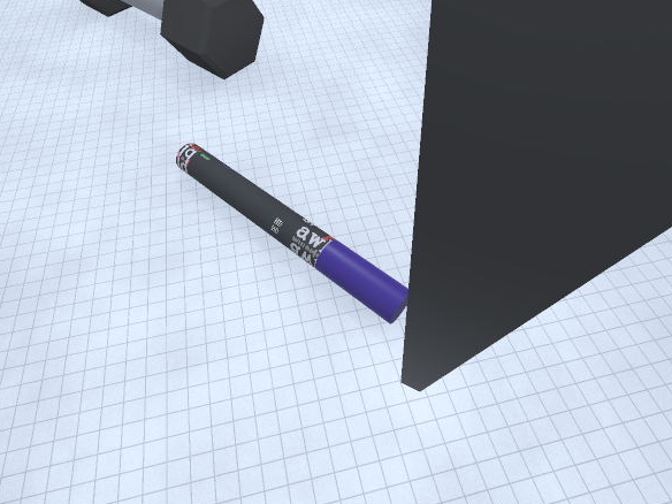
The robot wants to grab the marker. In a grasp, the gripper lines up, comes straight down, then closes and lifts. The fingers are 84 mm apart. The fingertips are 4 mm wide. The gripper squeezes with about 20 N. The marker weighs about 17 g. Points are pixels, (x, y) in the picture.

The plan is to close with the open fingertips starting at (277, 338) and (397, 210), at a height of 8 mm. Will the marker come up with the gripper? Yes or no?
Yes
